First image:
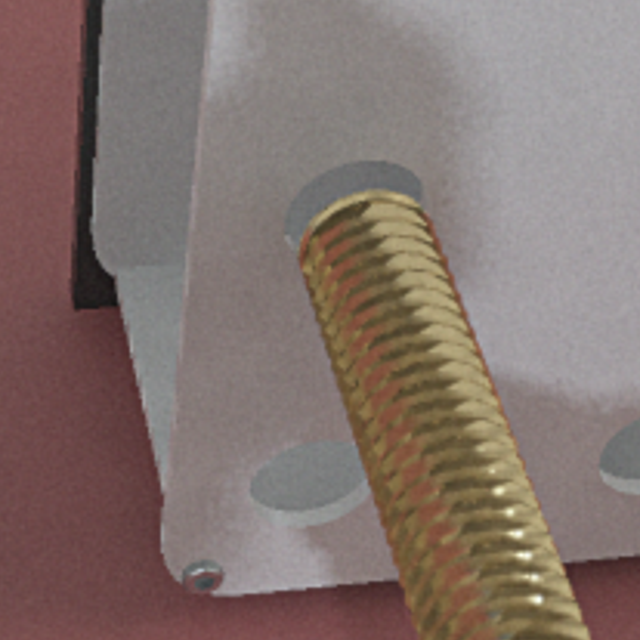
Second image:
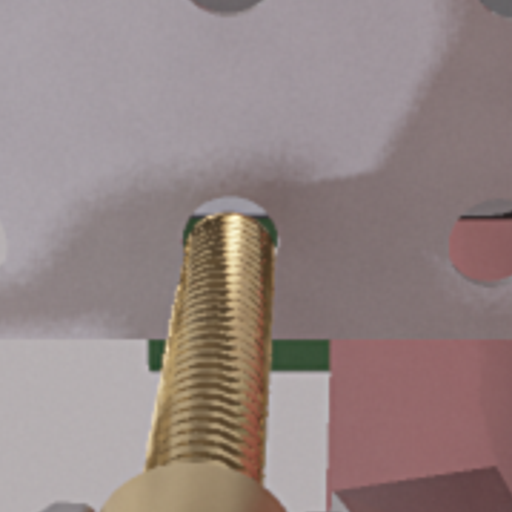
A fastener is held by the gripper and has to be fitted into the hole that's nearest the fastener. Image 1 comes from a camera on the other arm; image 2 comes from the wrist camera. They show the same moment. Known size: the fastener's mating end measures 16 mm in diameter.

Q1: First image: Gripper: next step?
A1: Swing the fastener's back end 2.8° away from the camera, pivoting on its tip. Then slide it straight in.
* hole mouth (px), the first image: (356, 216)
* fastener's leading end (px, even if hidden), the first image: (364, 239)
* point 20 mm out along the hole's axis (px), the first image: (397, 339)
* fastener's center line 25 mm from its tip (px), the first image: (417, 391)
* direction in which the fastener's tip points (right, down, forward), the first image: [-0.14, -0.70, 0.70]
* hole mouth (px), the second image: (230, 242)
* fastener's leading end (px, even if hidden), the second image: (230, 252)
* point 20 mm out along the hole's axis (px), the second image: (230, 292)
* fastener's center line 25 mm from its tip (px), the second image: (222, 318)
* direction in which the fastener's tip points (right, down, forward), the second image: [-0.02, -0.55, 0.84]
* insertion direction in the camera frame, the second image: [-0.07, -0.54, 0.84]
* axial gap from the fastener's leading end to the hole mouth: 4.0 mm
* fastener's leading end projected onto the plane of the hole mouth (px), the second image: (230, 243)
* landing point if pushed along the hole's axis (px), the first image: (356, 216)
